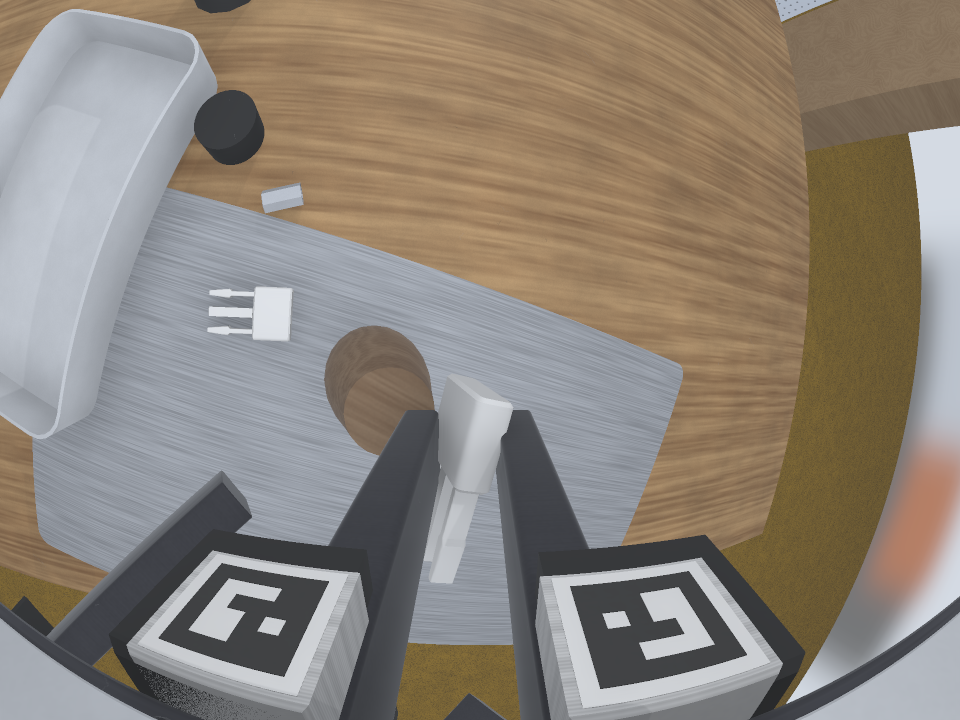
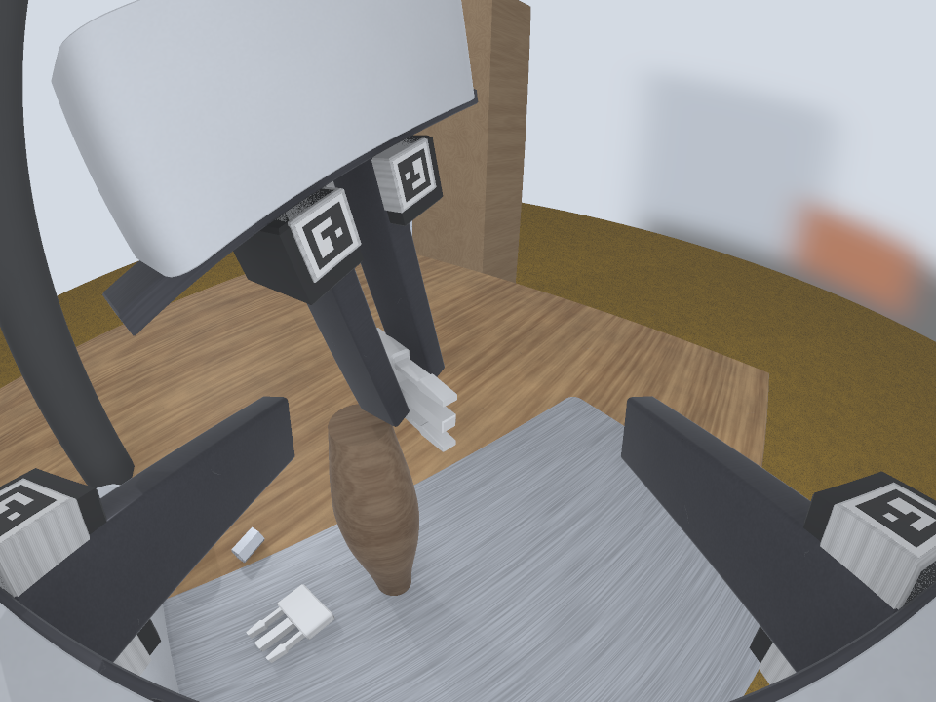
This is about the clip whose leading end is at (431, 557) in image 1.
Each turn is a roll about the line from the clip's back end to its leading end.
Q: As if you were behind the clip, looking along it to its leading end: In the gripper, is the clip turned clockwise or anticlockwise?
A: Anticlockwise
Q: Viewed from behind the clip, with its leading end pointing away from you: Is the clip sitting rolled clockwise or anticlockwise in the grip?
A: Anticlockwise
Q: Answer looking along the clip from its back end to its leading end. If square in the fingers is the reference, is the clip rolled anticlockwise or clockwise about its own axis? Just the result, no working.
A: Anticlockwise
